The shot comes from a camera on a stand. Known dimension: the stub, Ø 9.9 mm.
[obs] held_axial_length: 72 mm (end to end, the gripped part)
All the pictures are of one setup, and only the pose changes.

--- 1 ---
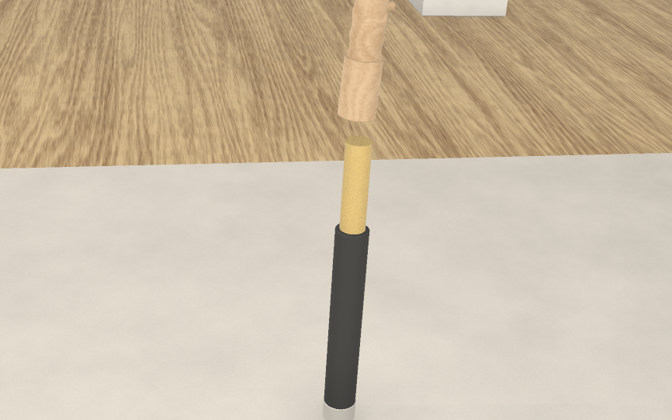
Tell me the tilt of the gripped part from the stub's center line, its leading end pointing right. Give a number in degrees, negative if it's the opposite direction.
-3.2
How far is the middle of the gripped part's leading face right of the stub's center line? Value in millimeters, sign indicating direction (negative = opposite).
-1.6
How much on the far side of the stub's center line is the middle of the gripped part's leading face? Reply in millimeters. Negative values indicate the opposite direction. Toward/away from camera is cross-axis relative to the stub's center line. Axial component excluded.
5.3
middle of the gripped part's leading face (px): x=356, y=115

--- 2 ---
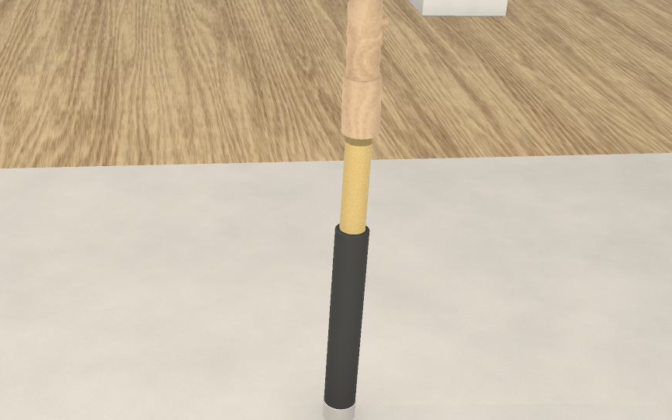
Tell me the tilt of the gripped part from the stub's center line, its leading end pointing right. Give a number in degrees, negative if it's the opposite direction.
1.8
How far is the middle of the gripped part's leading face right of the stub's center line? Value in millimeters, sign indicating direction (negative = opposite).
0.3
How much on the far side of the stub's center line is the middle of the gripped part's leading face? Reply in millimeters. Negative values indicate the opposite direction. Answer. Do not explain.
2.2
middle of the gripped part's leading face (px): x=360, y=131

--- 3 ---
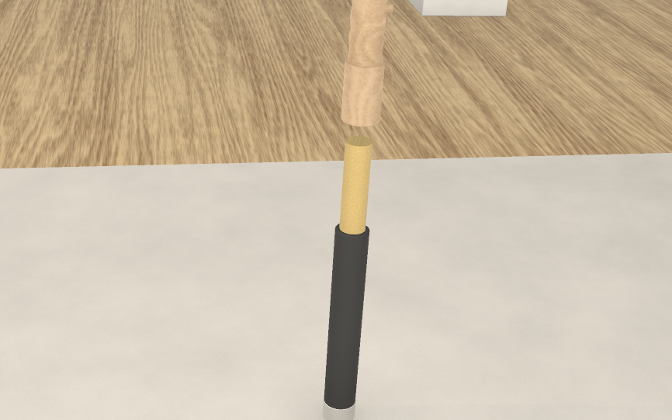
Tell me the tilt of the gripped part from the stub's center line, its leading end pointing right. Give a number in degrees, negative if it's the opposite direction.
0.0
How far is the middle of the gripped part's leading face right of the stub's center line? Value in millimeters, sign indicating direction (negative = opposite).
0.0
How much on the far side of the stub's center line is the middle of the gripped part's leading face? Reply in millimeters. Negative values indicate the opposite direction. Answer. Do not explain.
0.0
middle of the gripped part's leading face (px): x=360, y=119

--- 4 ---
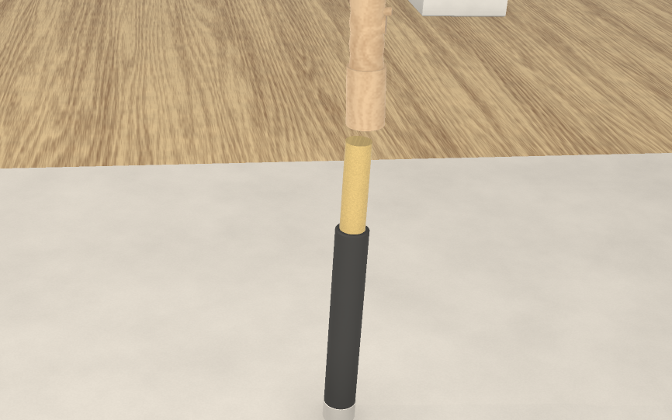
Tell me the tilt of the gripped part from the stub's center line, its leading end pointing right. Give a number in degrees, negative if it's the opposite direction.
3.1
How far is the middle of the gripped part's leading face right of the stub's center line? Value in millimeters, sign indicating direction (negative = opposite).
1.9
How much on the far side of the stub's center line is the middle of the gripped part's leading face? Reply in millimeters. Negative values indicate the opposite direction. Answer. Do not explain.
-1.7
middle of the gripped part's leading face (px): x=365, y=124

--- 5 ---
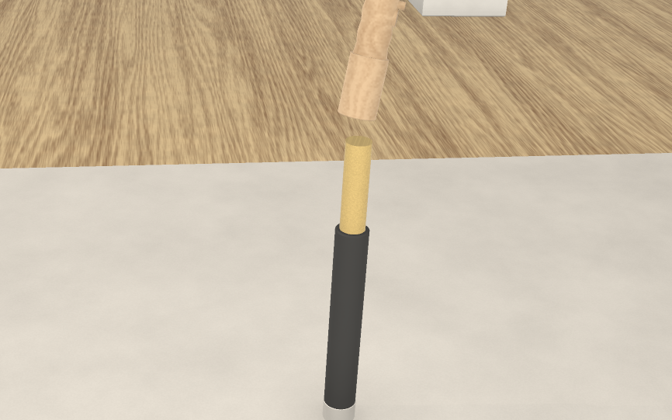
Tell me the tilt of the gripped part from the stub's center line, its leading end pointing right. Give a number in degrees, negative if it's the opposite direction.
-8.2
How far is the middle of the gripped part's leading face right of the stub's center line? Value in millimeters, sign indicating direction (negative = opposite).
-1.5
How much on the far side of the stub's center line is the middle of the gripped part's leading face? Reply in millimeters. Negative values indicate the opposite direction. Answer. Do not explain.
1.3
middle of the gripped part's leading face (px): x=356, y=116

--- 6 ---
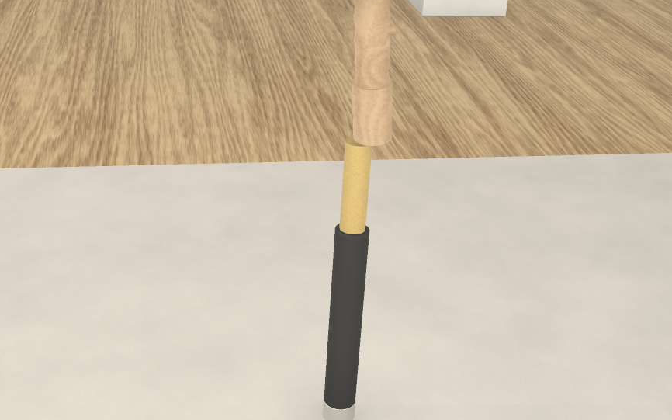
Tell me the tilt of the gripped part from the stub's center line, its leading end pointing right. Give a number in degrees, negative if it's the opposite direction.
4.5
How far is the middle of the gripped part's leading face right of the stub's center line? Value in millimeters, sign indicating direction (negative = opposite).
4.8
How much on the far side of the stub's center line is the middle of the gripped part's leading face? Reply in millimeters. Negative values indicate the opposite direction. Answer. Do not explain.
0.4
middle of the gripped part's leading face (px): x=372, y=137

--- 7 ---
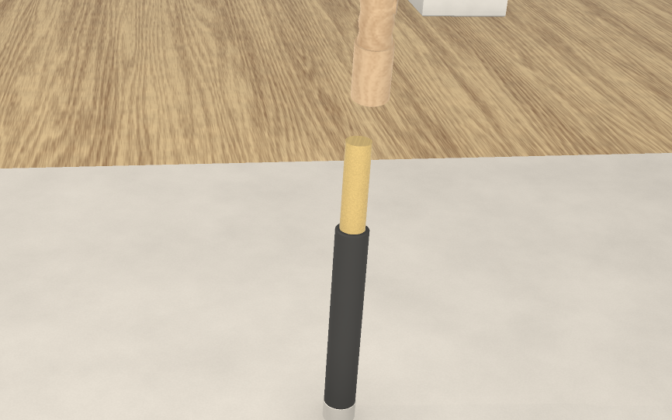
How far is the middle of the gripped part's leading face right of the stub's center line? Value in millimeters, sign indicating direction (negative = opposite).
2.8
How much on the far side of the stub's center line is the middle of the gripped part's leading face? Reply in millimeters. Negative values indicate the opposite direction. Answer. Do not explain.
2.9
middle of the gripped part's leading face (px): x=370, y=97

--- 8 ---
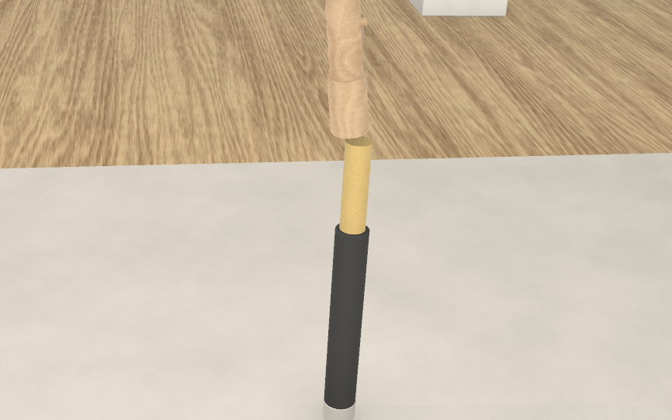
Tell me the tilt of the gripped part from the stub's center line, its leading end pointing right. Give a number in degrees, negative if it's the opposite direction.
6.5
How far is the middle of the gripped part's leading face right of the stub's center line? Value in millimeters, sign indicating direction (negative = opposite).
-3.6
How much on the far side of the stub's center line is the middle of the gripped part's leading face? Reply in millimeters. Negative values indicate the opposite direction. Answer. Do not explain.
2.6
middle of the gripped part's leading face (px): x=349, y=130
